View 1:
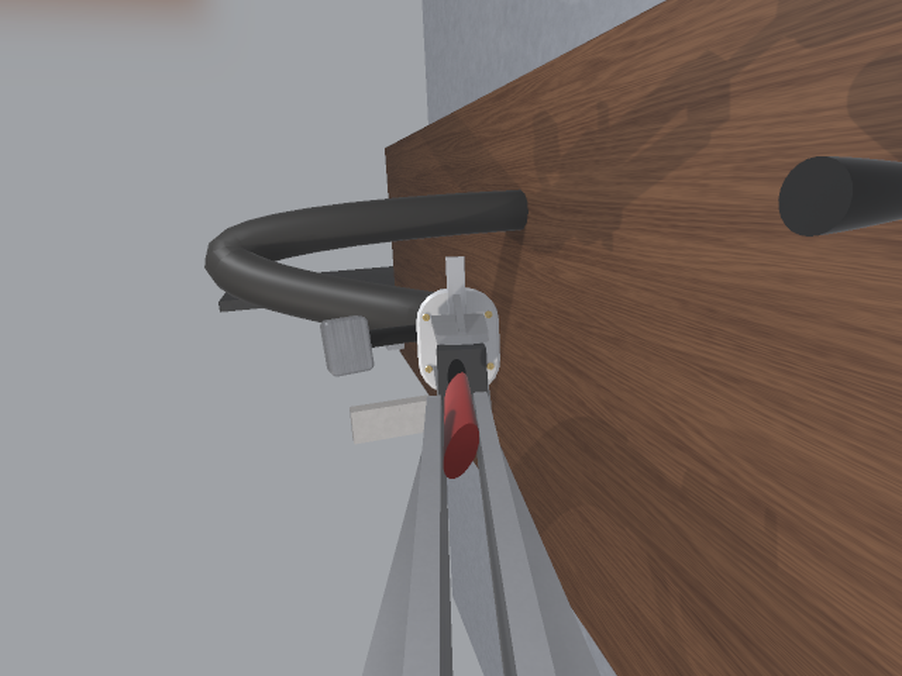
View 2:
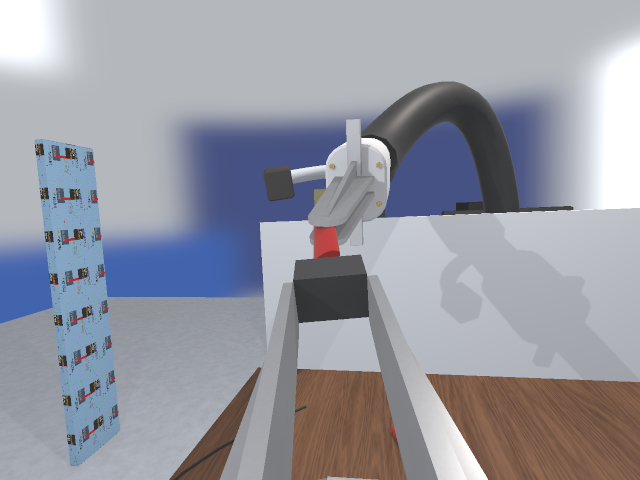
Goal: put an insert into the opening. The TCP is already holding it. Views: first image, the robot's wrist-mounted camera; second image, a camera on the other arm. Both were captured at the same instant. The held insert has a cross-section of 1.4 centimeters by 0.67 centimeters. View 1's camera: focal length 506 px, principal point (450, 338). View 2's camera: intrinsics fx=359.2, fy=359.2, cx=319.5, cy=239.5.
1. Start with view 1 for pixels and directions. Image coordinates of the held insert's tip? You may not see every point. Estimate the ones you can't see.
(456, 390)
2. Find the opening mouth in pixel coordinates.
(457, 377)
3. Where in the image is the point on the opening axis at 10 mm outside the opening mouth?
(457, 383)
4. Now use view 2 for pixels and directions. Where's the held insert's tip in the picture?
(326, 259)
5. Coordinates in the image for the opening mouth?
(322, 273)
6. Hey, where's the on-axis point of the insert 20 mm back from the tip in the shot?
(325, 244)
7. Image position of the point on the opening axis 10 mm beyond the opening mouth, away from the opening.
(322, 263)
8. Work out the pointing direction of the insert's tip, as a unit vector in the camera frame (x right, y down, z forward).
[0.01, 0.35, -0.94]
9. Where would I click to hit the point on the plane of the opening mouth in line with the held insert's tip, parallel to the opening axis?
(327, 271)
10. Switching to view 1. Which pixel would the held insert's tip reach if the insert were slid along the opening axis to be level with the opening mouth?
(455, 383)
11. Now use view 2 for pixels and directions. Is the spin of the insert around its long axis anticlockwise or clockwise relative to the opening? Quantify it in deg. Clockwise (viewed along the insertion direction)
26° clockwise
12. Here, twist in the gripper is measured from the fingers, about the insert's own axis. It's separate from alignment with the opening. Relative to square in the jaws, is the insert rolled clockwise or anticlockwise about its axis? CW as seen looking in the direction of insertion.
clockwise
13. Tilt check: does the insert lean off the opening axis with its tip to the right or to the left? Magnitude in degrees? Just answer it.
0°
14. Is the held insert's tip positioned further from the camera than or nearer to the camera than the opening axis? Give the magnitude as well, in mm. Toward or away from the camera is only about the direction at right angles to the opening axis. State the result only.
0.7 mm nearer
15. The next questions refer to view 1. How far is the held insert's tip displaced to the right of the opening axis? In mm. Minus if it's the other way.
-0.5
